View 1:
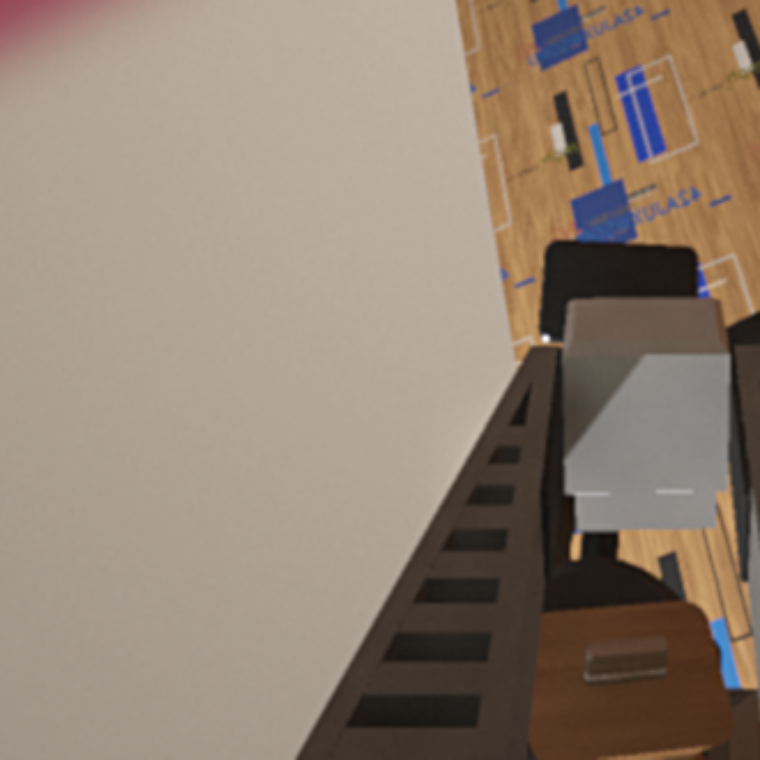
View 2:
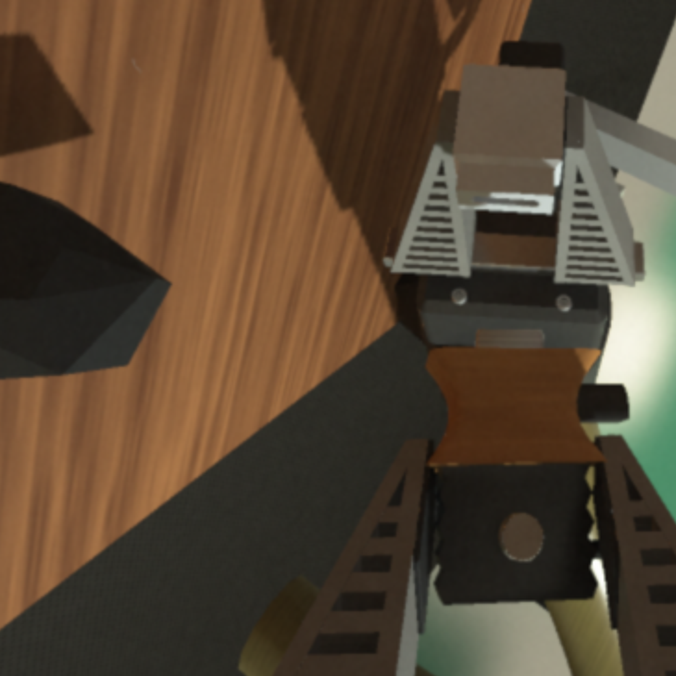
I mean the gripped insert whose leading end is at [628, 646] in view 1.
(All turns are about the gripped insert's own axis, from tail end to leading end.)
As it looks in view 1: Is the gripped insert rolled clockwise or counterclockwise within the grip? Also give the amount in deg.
Counterclockwise, 9 degrees
